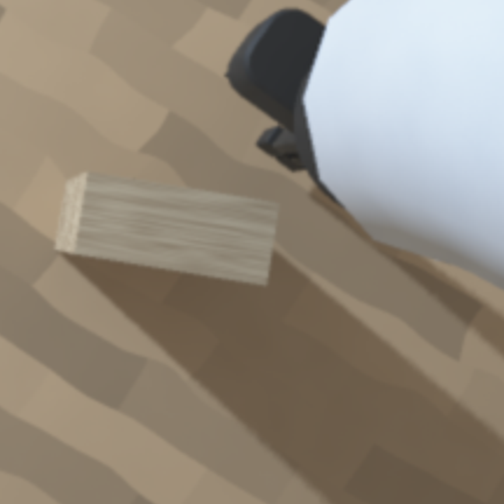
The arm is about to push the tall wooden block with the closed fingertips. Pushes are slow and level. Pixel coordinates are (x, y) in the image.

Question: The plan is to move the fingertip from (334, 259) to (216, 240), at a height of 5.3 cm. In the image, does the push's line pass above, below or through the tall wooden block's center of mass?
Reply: Through it

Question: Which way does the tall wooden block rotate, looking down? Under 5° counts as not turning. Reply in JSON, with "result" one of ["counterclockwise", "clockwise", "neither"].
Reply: {"result": "neither"}
